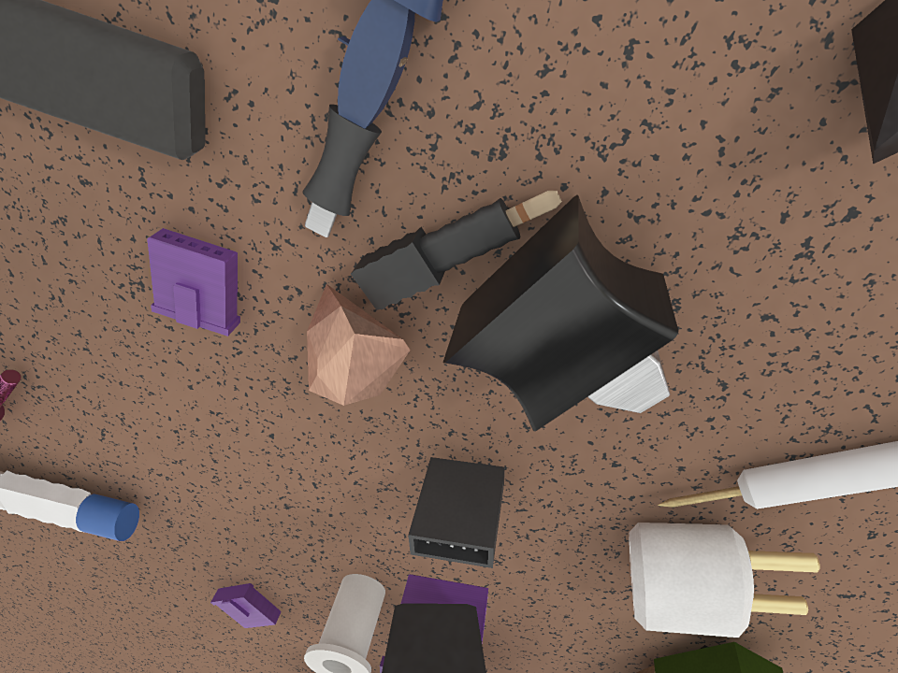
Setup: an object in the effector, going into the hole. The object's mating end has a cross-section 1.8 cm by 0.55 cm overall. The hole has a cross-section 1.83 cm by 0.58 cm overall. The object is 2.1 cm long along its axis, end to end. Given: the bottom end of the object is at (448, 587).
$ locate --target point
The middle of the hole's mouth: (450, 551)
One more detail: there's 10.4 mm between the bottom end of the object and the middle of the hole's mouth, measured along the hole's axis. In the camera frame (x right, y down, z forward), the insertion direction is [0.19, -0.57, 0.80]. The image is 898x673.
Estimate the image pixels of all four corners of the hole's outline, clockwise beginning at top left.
(413, 538), (488, 550), (487, 564), (414, 552)
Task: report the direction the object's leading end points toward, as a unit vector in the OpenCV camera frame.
[0.17, -0.50, 0.85]
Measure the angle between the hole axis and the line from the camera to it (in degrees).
58°
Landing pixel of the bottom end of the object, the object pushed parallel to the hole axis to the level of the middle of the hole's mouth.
(456, 546)
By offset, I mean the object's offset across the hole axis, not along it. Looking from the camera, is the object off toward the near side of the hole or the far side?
Near side
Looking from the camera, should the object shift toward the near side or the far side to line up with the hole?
Far side
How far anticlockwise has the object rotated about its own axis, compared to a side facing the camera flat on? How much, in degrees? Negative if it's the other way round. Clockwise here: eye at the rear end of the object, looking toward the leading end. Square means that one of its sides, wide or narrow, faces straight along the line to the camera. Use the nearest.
5
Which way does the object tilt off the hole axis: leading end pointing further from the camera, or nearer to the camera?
Further
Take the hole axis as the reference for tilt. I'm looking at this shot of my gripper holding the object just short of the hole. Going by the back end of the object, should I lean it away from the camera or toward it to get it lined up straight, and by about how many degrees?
Away from the camera, 5°
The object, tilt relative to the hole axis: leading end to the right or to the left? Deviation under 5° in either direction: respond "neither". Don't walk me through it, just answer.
neither
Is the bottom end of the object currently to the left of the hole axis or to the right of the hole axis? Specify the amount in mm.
Right, 1.1 mm
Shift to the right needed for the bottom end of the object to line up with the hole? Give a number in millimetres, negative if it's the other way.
-1.1
